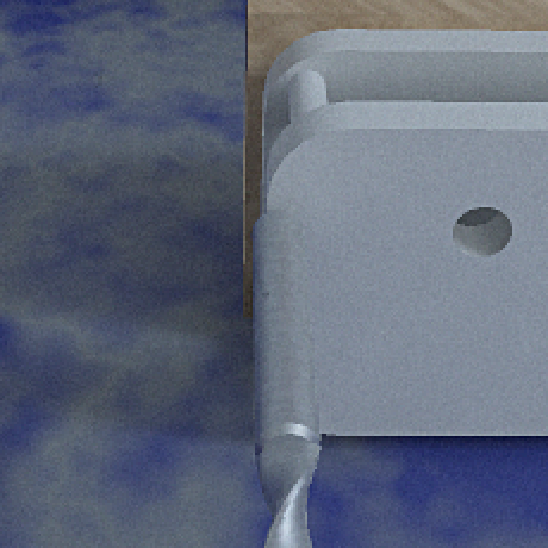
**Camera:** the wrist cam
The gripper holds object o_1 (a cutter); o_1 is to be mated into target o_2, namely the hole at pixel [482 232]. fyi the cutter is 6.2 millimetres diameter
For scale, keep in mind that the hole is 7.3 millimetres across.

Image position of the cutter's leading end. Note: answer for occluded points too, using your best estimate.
(277, 229)
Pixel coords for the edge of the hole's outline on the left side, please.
(452, 237)
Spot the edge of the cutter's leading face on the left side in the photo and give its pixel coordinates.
(257, 232)
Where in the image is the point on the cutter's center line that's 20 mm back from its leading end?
(283, 355)
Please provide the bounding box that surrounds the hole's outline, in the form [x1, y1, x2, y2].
[452, 207, 512, 256]
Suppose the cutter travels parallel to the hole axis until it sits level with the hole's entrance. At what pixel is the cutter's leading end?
(277, 221)
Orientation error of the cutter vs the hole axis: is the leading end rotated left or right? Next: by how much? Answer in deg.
0 degrees
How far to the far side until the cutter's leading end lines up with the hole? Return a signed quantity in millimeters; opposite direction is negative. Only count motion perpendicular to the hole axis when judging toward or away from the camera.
6
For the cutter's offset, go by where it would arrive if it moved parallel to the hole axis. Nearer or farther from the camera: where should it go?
farther
